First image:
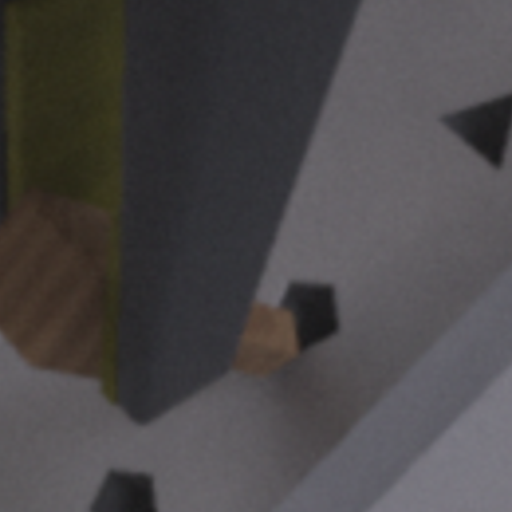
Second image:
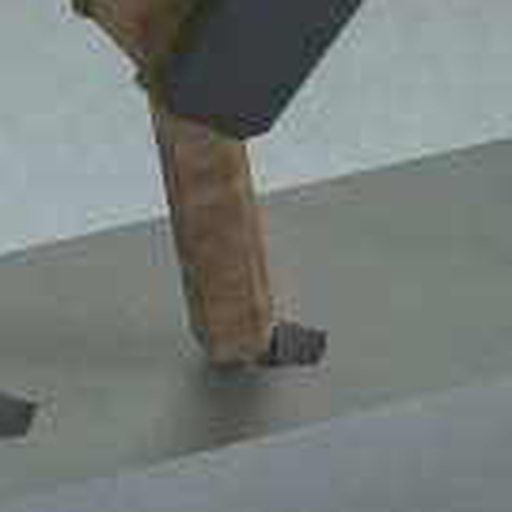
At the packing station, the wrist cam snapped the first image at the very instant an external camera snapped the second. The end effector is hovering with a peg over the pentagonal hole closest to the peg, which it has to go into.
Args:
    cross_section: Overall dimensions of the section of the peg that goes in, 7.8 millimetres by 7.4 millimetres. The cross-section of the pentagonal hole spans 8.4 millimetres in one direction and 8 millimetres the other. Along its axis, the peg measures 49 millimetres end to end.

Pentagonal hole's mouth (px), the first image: [304, 314]
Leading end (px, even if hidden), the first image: [269, 341]
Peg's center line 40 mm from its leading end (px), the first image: [80, 288]
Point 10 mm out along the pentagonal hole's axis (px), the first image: [275, 287]
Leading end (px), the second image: [237, 340]
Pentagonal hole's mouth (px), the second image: [283, 344]
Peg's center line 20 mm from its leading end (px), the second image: [204, 163]
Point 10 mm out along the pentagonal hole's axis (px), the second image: [285, 250]
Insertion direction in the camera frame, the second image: [-0.02, 0.87, 0.49]
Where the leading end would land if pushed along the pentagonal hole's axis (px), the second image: [237, 355]
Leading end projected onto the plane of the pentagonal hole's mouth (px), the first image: [274, 345]
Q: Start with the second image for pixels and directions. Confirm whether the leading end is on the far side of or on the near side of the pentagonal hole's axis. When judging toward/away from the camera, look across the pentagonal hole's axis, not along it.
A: Near side
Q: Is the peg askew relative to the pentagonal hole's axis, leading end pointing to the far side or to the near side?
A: Far side
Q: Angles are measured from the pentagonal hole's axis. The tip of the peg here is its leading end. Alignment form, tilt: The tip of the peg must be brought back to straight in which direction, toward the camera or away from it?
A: The tip must be brought back 6.3° toward the camera.
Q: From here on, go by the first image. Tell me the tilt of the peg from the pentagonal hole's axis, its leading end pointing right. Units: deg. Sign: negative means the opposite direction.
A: 6.6
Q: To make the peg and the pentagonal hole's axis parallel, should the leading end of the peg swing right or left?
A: Left
